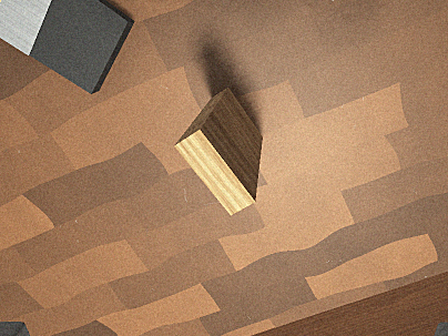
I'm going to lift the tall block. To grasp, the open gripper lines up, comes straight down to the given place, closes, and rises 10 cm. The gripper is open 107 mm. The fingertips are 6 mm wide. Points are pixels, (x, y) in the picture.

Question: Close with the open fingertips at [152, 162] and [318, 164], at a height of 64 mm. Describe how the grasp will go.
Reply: It's held firmly, and lifts cleanly.
